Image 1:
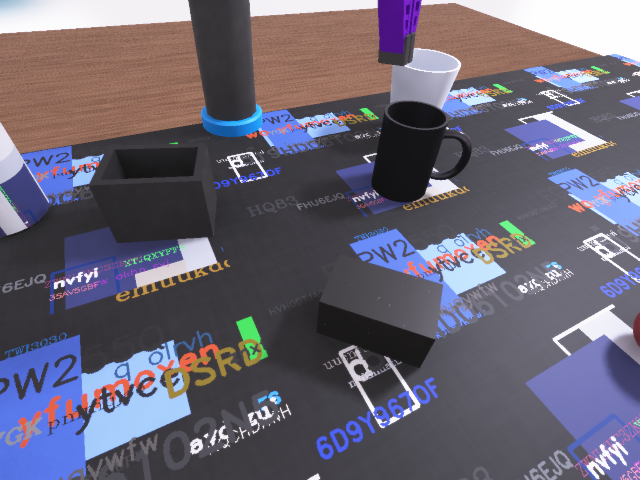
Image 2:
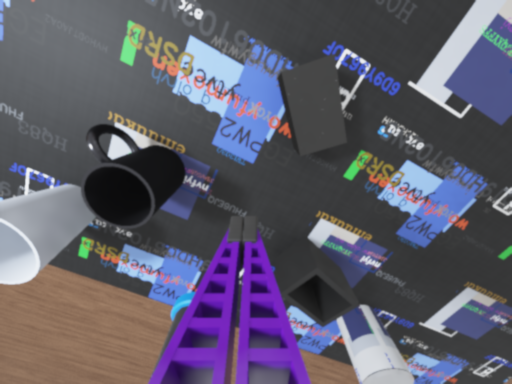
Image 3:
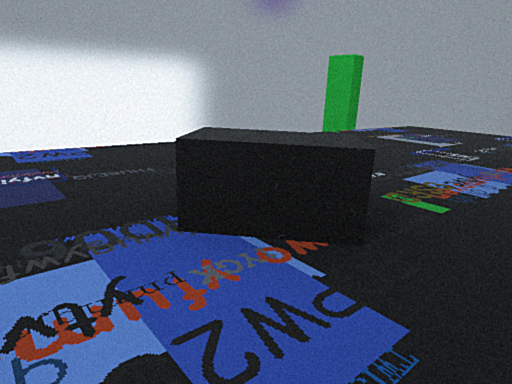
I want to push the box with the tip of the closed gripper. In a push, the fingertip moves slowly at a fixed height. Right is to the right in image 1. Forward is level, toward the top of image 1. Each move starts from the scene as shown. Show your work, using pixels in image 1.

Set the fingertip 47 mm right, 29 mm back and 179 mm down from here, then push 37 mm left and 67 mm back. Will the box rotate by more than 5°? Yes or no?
Center of mass: [378, 309]
Path: [410, 267] to [380, 327]
Looking along the push, its line passes 7 mm left of the center of mass.
Pushing on the left turns it clockwise.
Answer: Yes

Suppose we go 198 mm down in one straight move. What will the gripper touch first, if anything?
Path of the gripper's tip: [395, 62] to [357, 256]
Height above the table: 185 mm to -13 mm
After 184 mm, a finger hits the table at [351, 245].
Answer: The table

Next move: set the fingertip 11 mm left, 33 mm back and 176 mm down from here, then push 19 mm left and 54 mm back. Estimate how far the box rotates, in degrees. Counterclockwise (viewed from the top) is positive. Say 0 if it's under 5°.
Center of mass: [378, 309]
Path: [351, 266] to [333, 314]
Looking along the push, its line passes 35 mm right of the center of mass.
Pushing on the right turns it counterclockwise.
Answer: 42

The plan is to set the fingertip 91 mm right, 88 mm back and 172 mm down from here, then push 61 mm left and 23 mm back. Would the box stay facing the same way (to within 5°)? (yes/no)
Center of mass: [378, 309]
Path: [475, 316] to [408, 339]
Looking along the push, its line passes 28 mm left of the center of mass.
Pushing on the left turns it clockwise.
Answer: no

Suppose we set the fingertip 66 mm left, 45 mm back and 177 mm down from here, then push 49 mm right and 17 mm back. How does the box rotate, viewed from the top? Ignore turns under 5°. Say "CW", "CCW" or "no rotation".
Center of mass: [378, 309]
Path: [293, 275] to [346, 291]
Looking along the push, its line passes 18 mm left of the center of mass.
Pushing on the left turns it clockwise.
Answer: CW
